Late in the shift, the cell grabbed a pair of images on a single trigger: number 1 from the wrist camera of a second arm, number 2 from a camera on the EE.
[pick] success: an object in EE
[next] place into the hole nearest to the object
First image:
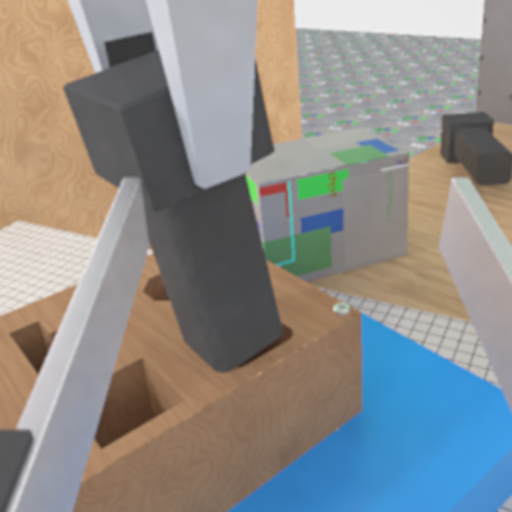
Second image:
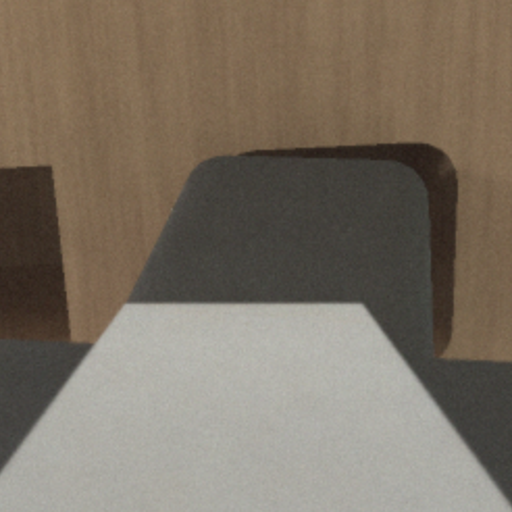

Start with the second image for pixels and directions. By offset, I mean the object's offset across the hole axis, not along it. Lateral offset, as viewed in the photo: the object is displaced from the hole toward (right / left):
Left
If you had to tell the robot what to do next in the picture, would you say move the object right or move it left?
I'd say move it right.
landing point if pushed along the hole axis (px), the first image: [233, 339]
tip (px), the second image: [303, 275]
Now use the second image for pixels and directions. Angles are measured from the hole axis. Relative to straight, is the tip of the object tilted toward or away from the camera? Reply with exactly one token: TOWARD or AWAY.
AWAY
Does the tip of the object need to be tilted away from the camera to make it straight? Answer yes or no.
no
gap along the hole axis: 2.4 mm
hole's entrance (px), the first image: [242, 333]
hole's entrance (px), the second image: [335, 265]
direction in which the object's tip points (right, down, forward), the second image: [0.11, -0.48, 0.87]
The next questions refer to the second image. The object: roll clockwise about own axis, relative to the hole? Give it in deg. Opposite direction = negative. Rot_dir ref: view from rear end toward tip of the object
+2
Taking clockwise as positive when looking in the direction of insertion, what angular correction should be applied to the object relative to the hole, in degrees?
-2°
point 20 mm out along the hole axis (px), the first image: [237, 289]
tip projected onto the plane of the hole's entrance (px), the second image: [301, 269]
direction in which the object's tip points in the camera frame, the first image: [0.20, 0.86, 0.48]
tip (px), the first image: [232, 334]
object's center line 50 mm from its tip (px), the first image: [200, 223]
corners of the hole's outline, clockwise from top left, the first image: [186, 333], [249, 301], [299, 333], [233, 372]
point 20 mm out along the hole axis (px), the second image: [352, 325]
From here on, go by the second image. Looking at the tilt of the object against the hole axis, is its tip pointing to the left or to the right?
right
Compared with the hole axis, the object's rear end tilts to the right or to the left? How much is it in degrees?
left, 8 degrees
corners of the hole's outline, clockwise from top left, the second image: [208, 152], [459, 139], [451, 368], [221, 381]
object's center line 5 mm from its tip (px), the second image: [300, 289]
